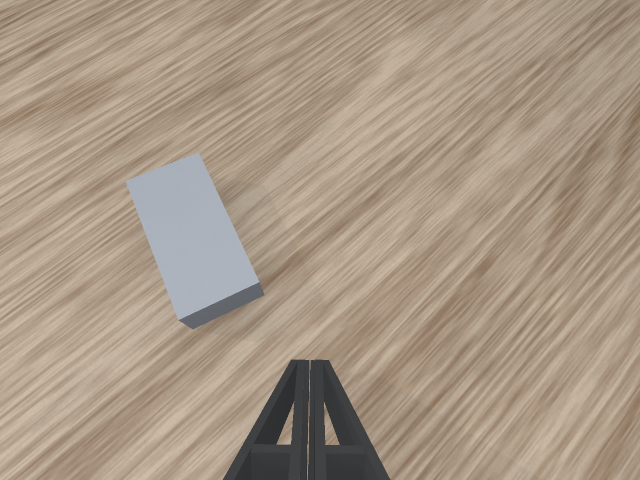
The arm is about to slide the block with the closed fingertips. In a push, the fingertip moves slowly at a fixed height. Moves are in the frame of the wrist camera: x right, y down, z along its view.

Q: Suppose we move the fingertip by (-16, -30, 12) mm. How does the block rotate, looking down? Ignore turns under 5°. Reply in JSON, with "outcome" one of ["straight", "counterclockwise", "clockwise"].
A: {"outcome": "counterclockwise"}

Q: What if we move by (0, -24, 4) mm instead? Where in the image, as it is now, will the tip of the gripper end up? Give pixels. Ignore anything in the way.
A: (310, 280)
